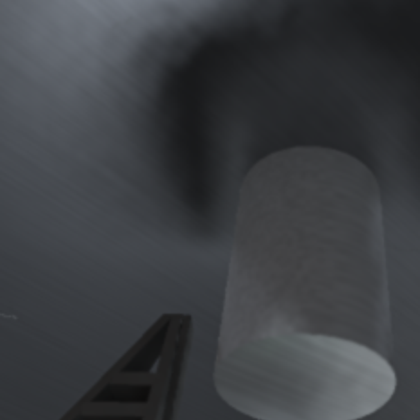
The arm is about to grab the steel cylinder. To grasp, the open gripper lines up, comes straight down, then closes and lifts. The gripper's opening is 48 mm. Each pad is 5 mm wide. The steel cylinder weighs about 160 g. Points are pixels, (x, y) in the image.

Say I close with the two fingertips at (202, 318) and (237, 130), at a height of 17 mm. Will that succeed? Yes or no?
No
